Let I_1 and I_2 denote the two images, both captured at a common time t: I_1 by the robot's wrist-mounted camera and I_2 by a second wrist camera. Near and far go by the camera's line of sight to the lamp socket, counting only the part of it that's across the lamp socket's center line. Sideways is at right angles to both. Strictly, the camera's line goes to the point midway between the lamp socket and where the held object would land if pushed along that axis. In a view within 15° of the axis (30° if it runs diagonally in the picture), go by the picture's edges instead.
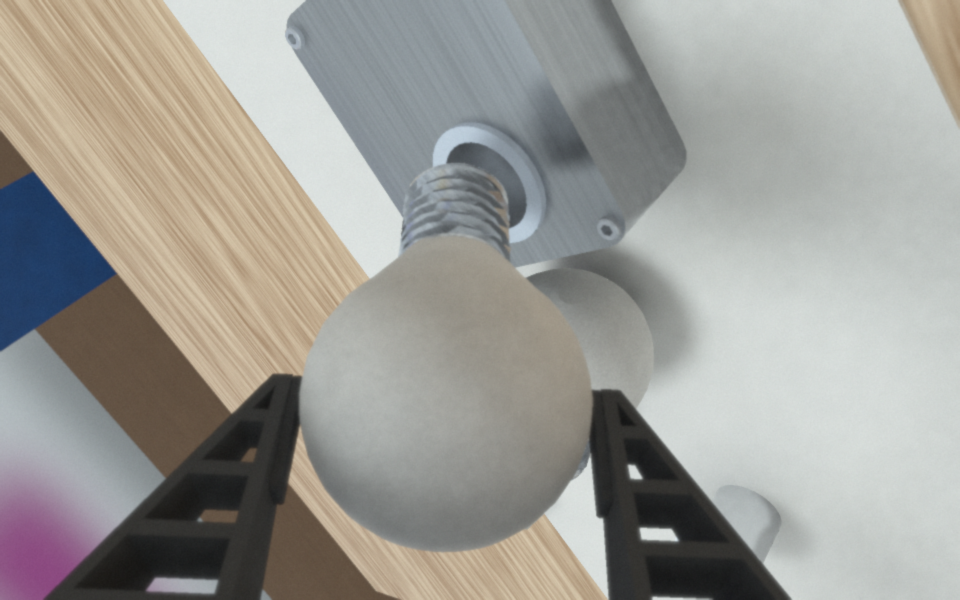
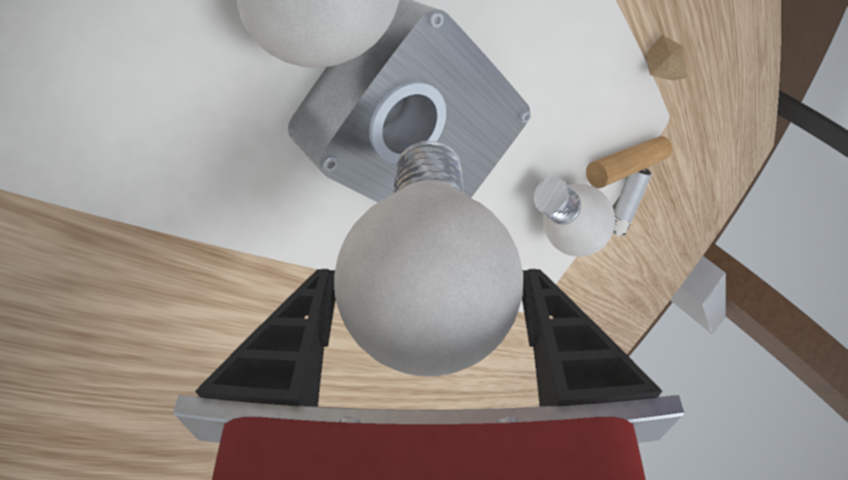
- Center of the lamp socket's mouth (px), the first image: [485, 187]
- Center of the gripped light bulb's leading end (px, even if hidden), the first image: [457, 202]
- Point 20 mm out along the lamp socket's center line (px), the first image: [439, 226]
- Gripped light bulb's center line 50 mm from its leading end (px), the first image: [448, 365]
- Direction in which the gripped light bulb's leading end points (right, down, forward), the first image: [0.02, -0.74, 0.68]
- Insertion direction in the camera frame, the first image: [0.58, -0.59, 0.56]
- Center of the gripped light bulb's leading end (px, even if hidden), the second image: [428, 167]
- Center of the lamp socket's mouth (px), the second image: [410, 124]
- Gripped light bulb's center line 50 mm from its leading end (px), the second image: [428, 260]
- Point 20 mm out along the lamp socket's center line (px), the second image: [439, 145]
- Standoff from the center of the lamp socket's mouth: 18.4 mm
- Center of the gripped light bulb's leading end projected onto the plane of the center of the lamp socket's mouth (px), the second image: [403, 147]
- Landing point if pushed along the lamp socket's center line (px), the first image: [500, 165]

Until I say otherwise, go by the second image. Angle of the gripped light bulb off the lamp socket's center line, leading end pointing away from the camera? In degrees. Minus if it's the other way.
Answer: 24

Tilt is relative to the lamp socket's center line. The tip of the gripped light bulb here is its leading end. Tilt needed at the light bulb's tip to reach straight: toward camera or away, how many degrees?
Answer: Toward, 24°

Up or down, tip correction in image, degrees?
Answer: Down 26°

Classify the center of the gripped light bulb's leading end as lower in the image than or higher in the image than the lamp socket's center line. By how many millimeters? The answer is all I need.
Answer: Lower, 9.3 mm

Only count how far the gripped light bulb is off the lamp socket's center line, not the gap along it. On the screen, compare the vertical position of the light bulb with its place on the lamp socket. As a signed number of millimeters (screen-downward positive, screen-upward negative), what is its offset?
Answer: +9.3 mm

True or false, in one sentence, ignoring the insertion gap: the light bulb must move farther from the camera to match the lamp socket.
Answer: False, it must not move farther from the camera.

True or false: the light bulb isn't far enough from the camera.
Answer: False

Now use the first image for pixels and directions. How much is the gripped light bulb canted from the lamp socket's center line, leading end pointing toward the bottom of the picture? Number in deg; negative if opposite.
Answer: -28

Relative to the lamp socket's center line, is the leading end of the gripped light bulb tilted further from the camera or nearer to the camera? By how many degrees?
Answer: Further, 22 deg

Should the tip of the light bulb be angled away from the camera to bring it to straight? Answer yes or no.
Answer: no
